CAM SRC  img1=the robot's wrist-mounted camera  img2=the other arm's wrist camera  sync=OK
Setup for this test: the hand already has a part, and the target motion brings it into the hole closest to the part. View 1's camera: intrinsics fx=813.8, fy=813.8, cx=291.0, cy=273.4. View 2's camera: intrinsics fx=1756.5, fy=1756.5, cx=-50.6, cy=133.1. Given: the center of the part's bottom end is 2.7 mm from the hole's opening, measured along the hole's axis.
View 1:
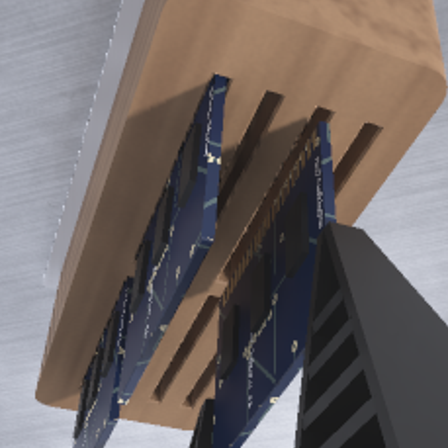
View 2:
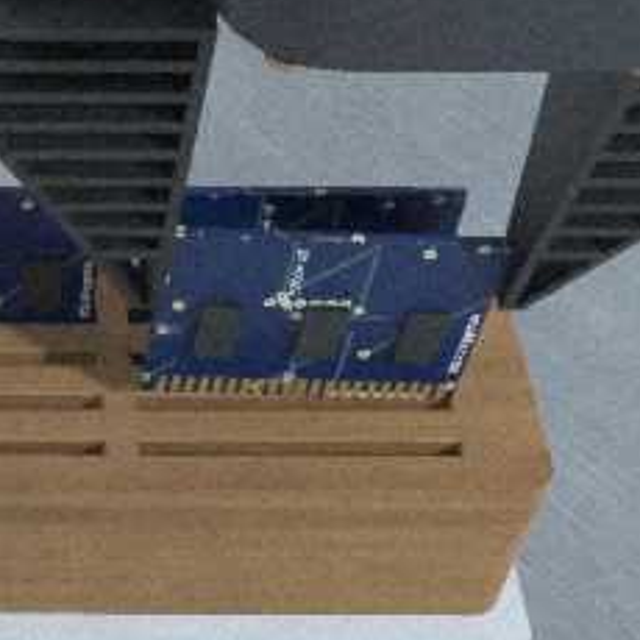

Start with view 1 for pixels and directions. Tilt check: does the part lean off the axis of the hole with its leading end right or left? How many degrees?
1° left
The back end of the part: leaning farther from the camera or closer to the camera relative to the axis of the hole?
Closer
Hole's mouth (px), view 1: (267, 207)
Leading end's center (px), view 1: (268, 220)
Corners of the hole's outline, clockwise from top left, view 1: (316, 108), (332, 113), (229, 284), (217, 281)
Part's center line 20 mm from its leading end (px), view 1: (267, 320)
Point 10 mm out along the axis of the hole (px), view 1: (266, 255)
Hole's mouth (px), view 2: (292, 401)
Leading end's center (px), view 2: (295, 391)
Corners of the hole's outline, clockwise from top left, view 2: (134, 394), (448, 395), (451, 408), (135, 407)
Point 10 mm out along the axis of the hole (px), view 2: (302, 360)
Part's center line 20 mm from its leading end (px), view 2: (321, 305)
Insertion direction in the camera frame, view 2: [0.00, 0.69, 0.72]
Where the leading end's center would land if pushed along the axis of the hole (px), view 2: (292, 402)
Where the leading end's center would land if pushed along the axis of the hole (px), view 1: (268, 208)
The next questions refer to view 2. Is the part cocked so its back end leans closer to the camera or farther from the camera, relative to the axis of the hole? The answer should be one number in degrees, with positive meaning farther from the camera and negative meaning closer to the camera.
1
